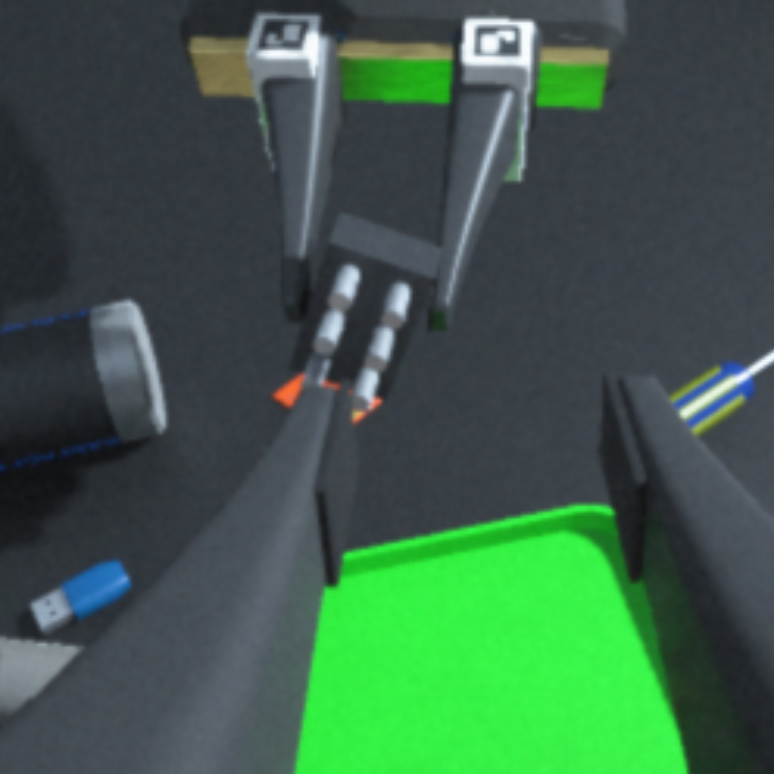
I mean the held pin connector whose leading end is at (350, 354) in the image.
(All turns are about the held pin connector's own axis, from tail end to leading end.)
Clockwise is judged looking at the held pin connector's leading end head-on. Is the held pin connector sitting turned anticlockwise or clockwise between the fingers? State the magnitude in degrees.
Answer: clockwise, 18°
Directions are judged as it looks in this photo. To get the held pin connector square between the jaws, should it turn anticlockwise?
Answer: yes
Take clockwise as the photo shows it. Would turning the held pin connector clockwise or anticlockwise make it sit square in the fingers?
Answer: anticlockwise
